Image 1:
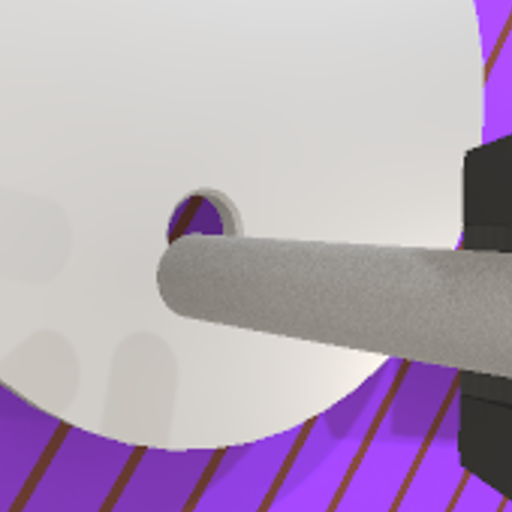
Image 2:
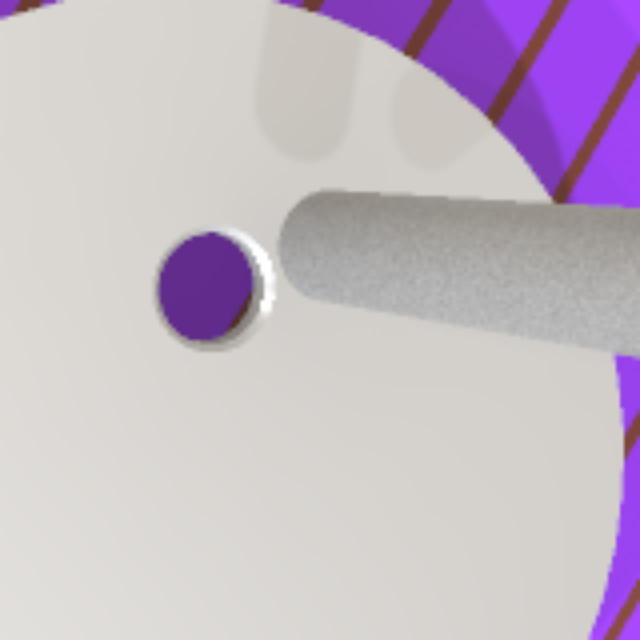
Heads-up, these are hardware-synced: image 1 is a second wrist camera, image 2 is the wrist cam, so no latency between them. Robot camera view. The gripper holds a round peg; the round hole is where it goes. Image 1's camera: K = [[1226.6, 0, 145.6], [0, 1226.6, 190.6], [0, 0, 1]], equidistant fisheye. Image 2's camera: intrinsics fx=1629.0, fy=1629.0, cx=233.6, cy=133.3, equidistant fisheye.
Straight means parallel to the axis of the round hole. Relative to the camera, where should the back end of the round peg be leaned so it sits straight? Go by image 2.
Toward the camera
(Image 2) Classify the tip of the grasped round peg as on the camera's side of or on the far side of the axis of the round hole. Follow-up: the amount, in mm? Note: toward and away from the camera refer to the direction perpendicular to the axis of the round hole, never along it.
7.2 mm to the far side
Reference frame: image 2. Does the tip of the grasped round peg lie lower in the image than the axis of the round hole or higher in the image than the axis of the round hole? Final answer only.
Higher
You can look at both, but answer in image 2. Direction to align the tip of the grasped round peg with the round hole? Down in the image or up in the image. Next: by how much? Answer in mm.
6.2 mm down
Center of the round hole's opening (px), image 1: [205, 235]
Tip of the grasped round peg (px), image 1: [194, 276]
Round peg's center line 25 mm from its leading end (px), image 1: [301, 289]
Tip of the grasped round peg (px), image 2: [327, 245]
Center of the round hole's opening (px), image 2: [214, 289]
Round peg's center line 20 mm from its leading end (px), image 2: [439, 259]
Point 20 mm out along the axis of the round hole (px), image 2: [289, 306]
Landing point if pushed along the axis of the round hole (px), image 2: [289, 240]
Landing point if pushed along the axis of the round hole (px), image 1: [154, 271]
